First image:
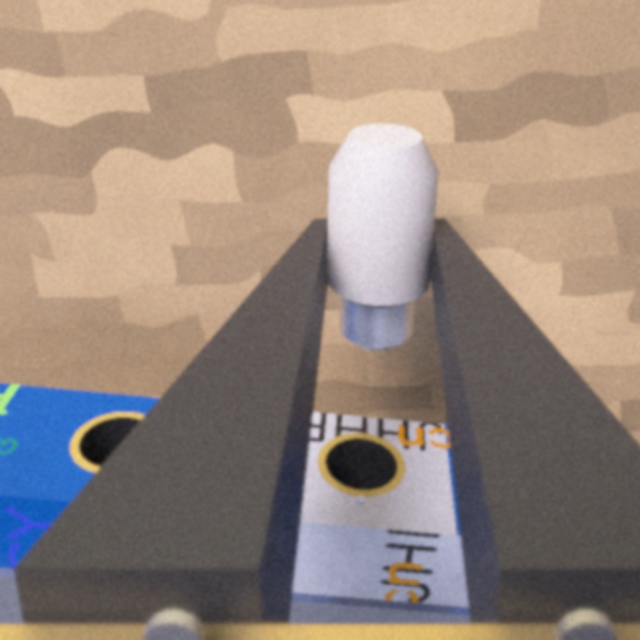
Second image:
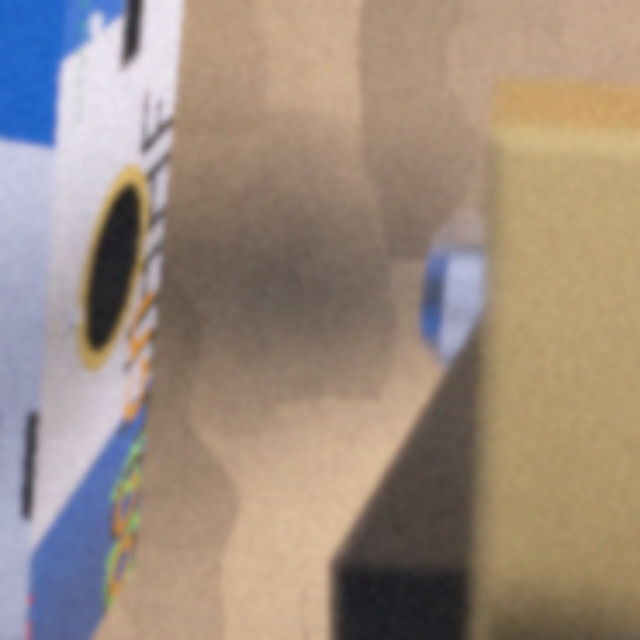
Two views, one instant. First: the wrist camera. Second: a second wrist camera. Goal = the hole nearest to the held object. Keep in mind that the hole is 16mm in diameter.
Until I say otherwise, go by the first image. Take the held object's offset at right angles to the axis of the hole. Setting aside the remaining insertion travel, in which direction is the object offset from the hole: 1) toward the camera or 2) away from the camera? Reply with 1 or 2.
2
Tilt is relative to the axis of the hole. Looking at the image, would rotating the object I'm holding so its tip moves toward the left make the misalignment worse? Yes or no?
No
